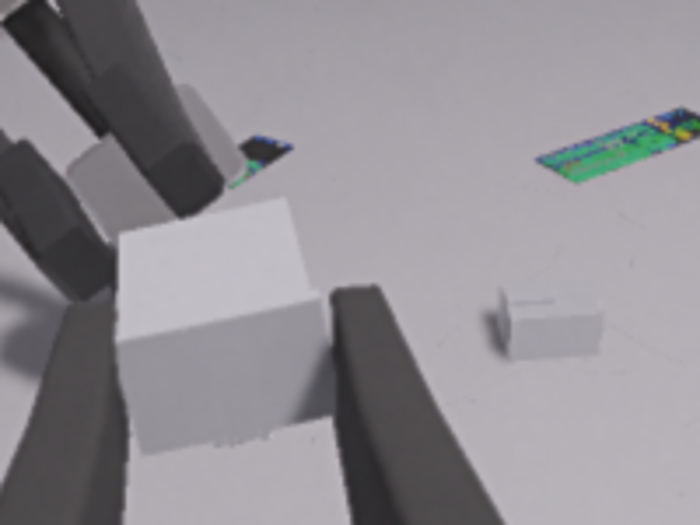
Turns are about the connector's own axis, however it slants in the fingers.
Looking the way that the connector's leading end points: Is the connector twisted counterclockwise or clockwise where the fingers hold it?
Counterclockwise

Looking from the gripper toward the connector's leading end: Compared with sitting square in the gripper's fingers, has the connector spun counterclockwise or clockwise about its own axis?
Counterclockwise

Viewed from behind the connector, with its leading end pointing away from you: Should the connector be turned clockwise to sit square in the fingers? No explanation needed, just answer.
Yes
